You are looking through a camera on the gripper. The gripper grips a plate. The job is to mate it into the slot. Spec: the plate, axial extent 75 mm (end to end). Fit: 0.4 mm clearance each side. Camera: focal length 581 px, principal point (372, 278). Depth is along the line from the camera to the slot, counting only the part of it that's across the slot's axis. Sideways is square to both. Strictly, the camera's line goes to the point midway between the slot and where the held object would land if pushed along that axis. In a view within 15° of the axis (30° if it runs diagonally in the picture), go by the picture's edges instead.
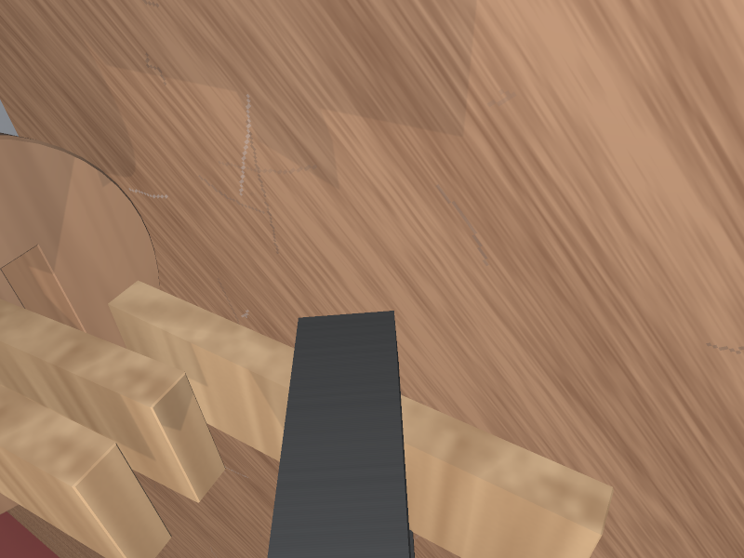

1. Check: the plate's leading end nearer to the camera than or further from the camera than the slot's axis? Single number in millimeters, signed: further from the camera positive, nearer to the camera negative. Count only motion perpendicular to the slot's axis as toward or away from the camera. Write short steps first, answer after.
Tip at (140, 337), slot at (48, 306)
Gap along the axis ≈ 20.8 mm
Pushed straight in, it lands at (59, 307)
Its miss has a component of 10.6 px further from the camera
Scale that way ≈ 4.68 px/mm
Offset = 10.6 / 4.68 = 2.3 mm
Answer: +2.3
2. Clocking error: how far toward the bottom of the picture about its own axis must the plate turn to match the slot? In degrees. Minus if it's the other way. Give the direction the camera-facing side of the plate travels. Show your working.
Across its tip, its midline runs from (126, 349) to (154, 326)
Matched to the slot, that would run from (126, 349) to (154, 326)
So it's rolled about 0°
Answer: 0
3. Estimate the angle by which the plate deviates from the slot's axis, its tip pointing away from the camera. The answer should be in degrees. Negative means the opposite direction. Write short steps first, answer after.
If it were straight, the plate would be seen about 47° from end-on
It's seen about 51° from end-on
Its tail end leans 51 - 47 = 4° further from the camera, so its tip points nearer to the camera
Answer: -4
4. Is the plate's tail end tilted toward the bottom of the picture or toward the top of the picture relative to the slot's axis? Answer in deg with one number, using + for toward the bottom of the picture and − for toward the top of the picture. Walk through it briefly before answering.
Tip at (140, 337)
50 mm back along its center line: (402, 464)
If it were straight, that would be at (406, 438)
The difference has a component of 26.6 px toward the bottom of the picture
At about 7.55 px/mm, that's 26.6 / 7.55 = 3.5 mm
Its tail end leans asin(3.5 / 50) = 4° that way, so its tip points toward the top of the picture
Answer: +4
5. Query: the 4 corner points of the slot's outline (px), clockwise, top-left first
(1, 268), (37, 245), (87, 337), (58, 361)
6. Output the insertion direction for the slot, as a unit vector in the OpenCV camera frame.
[-0.88, -0.23, 0.41]
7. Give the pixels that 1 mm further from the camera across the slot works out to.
4.8
